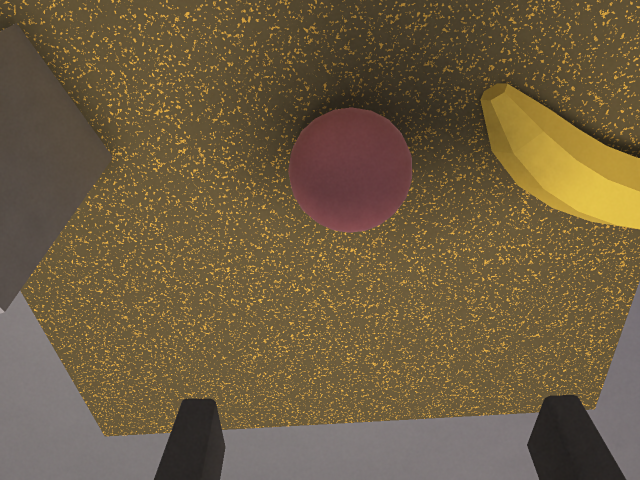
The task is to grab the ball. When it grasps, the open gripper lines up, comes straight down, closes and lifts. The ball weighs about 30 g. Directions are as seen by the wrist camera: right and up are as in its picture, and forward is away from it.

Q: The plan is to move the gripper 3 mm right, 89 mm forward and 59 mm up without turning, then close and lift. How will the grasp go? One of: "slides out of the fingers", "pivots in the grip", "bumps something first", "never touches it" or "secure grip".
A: secure grip

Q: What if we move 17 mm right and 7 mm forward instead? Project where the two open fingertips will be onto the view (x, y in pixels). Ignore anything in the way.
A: (306, 414) and (602, 412)

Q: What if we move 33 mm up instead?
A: (221, 263) and (535, 259)

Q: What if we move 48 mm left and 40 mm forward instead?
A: (75, 375) and (303, 373)

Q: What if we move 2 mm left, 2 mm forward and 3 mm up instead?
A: (215, 406) and (522, 404)

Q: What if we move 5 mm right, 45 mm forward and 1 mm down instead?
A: (269, 374) and (489, 372)

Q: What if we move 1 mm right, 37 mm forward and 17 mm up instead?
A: (250, 316) and (483, 313)

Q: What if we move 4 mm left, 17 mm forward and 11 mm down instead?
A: (216, 446) and (487, 444)
